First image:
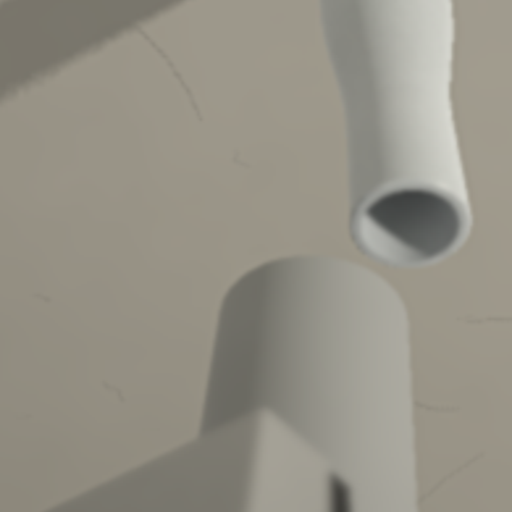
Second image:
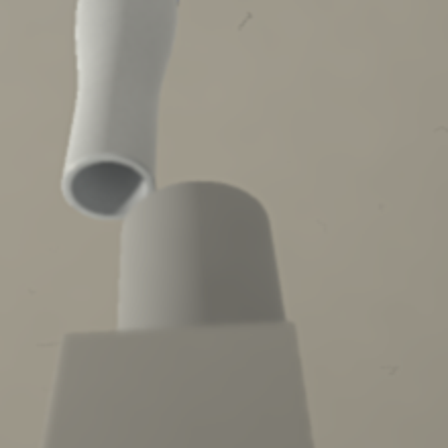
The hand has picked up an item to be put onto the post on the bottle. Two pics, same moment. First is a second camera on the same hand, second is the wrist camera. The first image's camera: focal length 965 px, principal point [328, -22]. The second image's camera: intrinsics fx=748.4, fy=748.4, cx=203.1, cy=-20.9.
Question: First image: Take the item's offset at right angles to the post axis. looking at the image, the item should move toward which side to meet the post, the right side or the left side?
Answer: the right side
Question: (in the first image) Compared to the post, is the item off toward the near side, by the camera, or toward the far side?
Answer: Toward the far side, 4.6 mm.
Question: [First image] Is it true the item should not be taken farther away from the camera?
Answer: Yes
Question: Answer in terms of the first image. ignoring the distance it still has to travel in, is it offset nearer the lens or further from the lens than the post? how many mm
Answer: further from the lens, 4.6 mm
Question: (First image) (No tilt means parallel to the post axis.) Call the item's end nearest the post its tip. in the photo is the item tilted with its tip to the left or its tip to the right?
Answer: right
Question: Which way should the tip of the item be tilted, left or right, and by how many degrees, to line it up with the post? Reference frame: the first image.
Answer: Left, 2 degrees
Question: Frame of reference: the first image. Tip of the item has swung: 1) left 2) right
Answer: 2
